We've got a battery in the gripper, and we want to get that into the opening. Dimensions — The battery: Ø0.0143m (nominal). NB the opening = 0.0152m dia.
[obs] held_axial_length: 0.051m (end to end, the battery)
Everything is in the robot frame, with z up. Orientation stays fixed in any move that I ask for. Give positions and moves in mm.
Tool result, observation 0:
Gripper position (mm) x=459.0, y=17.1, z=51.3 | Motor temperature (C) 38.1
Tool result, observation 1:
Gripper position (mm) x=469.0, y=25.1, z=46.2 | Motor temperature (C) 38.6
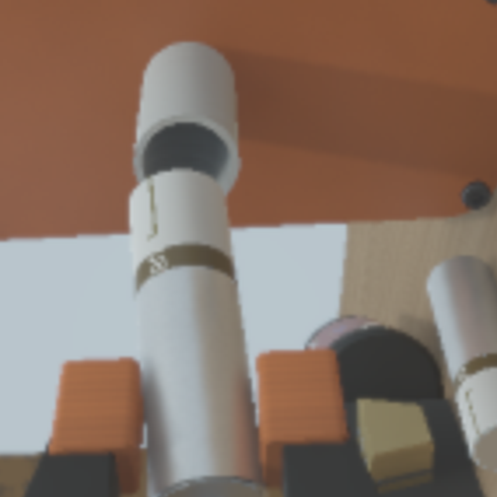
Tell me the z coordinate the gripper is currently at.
46.2 mm
